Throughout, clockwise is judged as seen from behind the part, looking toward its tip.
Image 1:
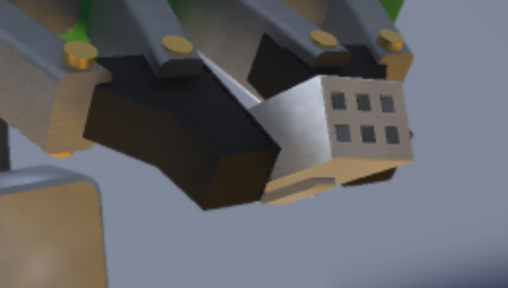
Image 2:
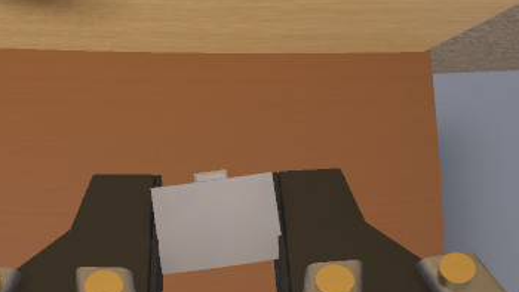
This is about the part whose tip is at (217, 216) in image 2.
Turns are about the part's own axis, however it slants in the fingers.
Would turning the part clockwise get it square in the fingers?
yes
